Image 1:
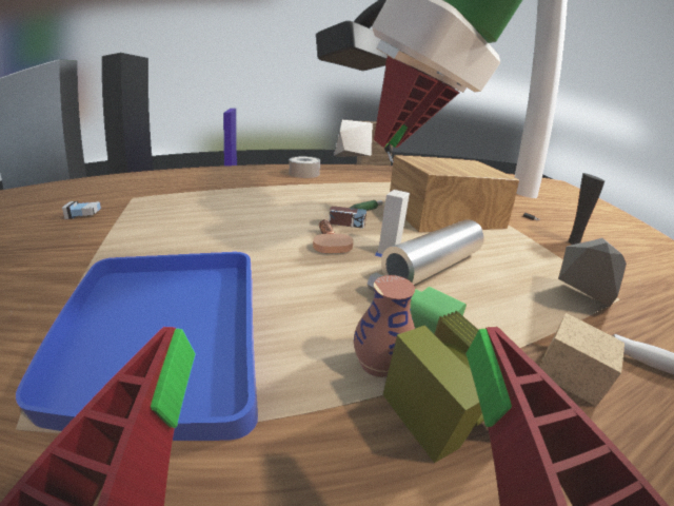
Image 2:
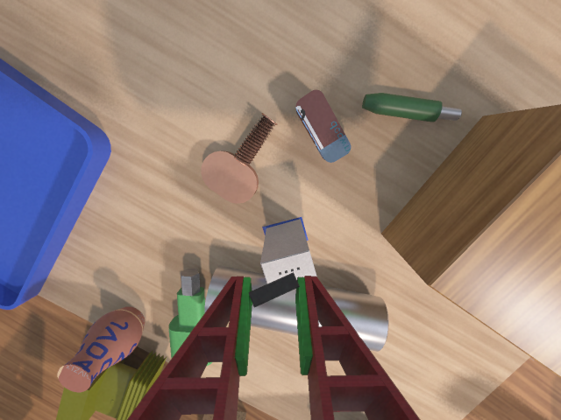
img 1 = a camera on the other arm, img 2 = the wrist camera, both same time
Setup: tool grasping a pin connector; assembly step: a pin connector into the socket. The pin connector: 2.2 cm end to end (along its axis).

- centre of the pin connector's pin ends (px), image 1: [391, 161]
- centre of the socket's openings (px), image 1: [398, 193]
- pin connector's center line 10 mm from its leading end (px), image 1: [387, 148]
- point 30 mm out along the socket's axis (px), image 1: [403, 154]
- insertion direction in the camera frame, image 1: [-0.10, 0.91, 0.40]
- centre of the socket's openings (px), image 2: [289, 271]
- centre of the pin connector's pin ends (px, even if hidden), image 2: [274, 288]
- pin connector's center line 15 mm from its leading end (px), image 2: [274, 289]
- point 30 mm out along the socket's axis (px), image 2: [292, 319]
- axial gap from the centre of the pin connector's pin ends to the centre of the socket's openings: 23.3 mm
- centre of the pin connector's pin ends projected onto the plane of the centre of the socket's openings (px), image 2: [275, 257]
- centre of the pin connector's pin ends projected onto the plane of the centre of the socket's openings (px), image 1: [387, 192]
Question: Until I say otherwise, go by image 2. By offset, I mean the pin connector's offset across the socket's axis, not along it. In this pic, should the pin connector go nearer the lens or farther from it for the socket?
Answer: Farther
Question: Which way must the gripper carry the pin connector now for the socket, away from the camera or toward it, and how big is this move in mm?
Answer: Away from the camera, 6.2 mm.
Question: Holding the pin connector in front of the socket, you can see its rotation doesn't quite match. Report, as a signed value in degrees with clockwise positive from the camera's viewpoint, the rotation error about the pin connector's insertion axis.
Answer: -7 degrees
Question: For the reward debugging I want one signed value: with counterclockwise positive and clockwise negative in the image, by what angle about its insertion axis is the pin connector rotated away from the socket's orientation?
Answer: 7°
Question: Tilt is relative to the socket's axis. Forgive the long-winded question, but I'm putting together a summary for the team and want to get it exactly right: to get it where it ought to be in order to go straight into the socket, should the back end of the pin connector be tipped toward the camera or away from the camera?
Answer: Away
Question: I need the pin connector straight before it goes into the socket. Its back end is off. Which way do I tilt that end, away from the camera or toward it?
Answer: Away from the camera.
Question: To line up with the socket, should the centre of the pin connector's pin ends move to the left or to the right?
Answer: right
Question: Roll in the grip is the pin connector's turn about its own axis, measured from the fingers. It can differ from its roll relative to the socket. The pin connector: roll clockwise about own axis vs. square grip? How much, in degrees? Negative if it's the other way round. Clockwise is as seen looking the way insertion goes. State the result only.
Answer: -23
